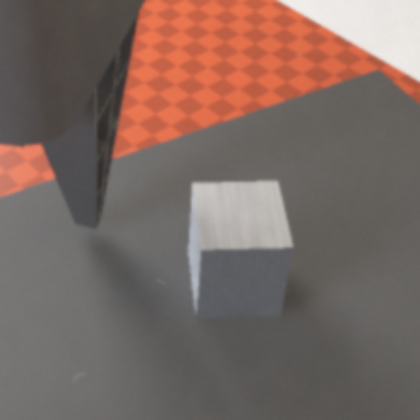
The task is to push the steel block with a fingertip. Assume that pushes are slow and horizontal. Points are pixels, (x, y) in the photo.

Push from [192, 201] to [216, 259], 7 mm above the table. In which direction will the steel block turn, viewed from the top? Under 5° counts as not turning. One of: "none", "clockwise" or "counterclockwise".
counterclockwise

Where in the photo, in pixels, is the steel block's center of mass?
[236, 249]
